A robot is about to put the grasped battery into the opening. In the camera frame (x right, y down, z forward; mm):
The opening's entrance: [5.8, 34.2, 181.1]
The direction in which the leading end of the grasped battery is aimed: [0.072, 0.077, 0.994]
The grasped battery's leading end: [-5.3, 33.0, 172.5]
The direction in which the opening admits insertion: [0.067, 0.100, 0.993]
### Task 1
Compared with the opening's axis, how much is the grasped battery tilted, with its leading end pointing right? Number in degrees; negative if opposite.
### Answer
0
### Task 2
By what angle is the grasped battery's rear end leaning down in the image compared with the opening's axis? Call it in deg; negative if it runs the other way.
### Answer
1
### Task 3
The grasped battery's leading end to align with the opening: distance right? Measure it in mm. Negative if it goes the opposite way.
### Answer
10.5
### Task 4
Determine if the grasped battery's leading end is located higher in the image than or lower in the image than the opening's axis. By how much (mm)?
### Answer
0.3 mm higher
